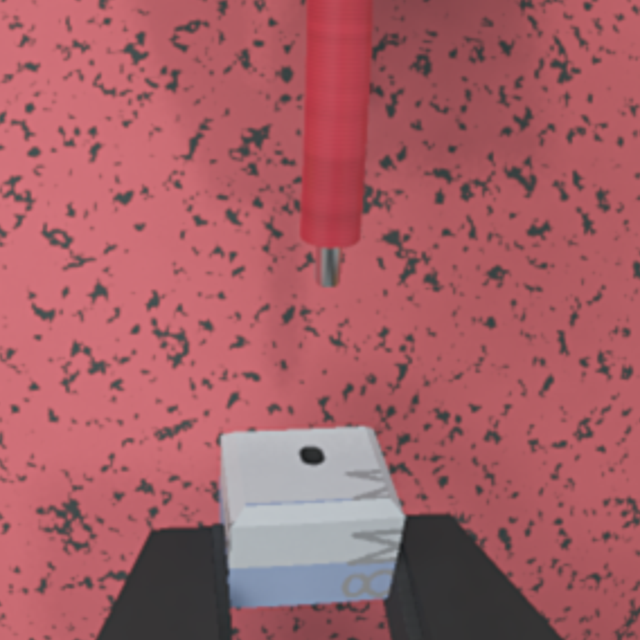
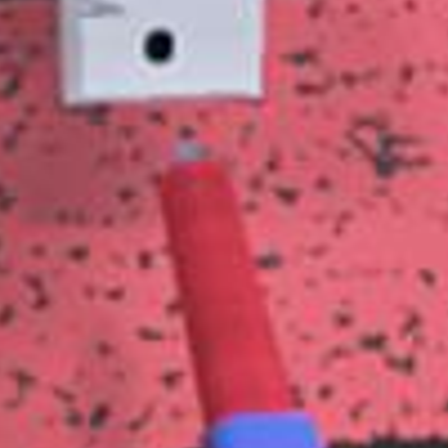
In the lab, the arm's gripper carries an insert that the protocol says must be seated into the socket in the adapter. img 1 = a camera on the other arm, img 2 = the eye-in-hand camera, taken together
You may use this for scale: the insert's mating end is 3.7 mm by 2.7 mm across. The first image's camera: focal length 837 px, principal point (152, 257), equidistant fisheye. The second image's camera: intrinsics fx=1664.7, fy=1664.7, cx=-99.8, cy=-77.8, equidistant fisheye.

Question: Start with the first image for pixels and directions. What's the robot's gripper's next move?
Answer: It's lined up and straight, so guide it straight in.
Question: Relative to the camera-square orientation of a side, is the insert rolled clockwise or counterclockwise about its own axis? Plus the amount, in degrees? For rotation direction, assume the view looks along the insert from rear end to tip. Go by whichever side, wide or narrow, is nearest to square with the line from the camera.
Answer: Hard to tell from this view: probably between 9° counterclockwise and 38° counterclockwise. A closer look or another angle would help.
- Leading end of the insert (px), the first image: (326, 280)
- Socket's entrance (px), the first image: (311, 455)
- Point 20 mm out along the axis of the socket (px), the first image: (324, 315)
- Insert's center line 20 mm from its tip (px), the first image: (336, 105)
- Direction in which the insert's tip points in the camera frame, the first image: [0.02, 0.91, 0.41]
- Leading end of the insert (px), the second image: (188, 161)
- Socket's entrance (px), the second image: (159, 46)
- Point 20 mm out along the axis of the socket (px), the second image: (182, 138)
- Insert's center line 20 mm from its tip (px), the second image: (217, 283)
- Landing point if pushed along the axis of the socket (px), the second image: (159, 46)
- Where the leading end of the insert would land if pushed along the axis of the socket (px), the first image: (311, 455)
